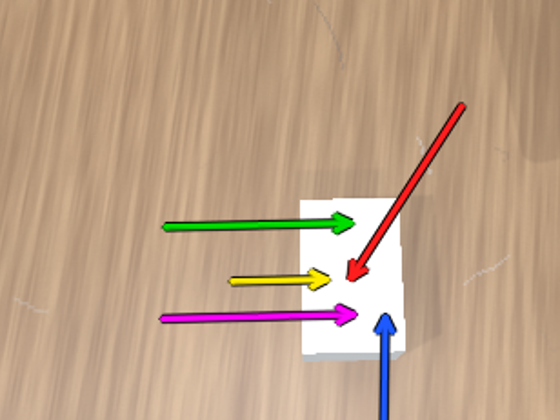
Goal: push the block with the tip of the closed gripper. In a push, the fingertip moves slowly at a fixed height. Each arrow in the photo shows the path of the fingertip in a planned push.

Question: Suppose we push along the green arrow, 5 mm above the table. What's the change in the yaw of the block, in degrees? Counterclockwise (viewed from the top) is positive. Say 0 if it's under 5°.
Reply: -44
